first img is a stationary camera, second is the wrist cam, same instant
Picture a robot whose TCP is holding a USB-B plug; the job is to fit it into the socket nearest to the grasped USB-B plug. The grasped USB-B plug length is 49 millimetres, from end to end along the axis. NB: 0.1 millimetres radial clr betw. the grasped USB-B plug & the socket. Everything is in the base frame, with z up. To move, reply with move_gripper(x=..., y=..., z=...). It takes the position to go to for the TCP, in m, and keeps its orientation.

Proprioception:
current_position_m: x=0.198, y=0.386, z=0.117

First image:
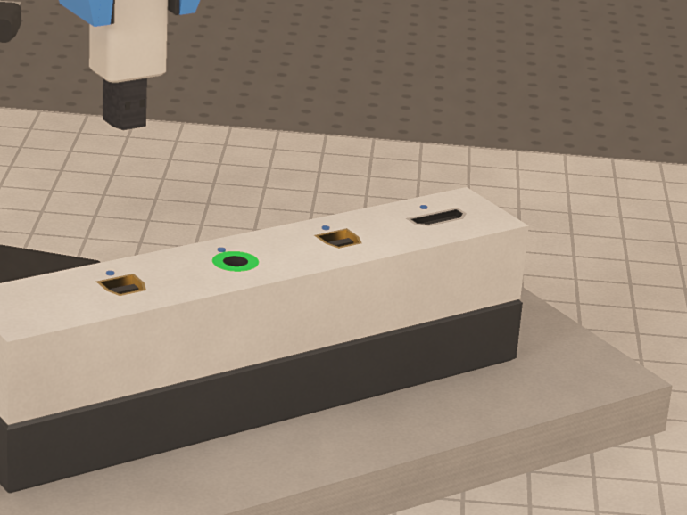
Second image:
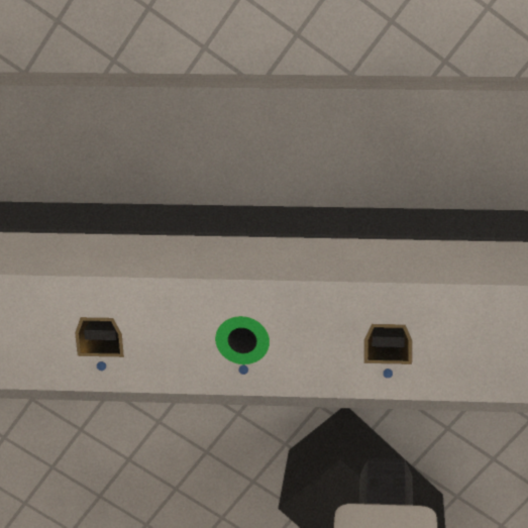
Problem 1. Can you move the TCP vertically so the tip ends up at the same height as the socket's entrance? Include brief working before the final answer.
Now at x=0.198, y=0.386, z=0.117
Move by x=0.000, y=0.000, z=-0.039
x: 0.198 + 0.000 = 0.198
y: 0.386 + 0.000 = 0.386
z: 0.117 - 0.039 = 0.078
Answer: move_gripper(x=0.198, y=0.386, z=0.078)
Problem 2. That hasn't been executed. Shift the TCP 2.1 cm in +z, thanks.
move_gripper(x=0.198, y=0.386, z=0.138)
